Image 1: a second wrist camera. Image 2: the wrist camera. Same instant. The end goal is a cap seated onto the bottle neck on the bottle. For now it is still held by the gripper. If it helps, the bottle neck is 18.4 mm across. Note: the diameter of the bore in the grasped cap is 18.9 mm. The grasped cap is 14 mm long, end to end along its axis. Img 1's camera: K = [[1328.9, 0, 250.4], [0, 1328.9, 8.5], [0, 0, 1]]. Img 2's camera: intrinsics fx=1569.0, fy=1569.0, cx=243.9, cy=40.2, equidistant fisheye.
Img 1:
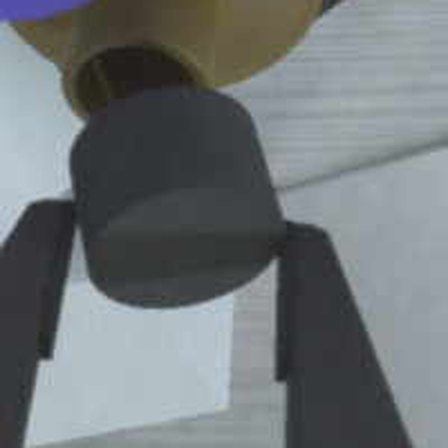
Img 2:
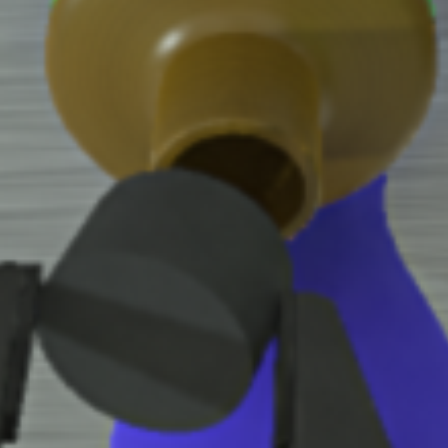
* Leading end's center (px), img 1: [162, 148]
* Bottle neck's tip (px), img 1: [136, 91]
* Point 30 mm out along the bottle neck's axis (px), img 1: [106, 294]
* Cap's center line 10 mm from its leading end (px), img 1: [179, 218]
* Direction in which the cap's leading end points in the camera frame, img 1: [-0.23, -0.69, 0.68]
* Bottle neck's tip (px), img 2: [234, 190]
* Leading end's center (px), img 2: [190, 258]
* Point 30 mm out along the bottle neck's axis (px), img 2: [224, 396]
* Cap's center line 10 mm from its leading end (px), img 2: [156, 318]
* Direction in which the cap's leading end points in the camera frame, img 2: [0.29, -0.47, 0.83]
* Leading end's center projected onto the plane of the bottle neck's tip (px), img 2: [195, 195]
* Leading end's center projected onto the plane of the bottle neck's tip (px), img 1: [170, 87]
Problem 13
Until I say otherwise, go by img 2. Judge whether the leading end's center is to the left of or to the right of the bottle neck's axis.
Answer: Left
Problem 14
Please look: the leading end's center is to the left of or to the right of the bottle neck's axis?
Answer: Left
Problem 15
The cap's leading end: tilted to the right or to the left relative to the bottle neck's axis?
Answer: Right
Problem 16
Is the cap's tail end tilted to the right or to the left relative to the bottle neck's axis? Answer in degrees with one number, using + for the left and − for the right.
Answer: +16
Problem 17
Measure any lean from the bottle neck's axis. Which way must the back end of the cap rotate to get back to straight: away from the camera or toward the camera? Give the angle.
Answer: Away from the camera, 3°
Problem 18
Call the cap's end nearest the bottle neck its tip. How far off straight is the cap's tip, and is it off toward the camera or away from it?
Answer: 3°, away from the camera
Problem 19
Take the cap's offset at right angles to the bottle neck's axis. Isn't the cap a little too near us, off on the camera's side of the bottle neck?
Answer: No
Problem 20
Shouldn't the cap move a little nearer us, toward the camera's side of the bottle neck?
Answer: Yes
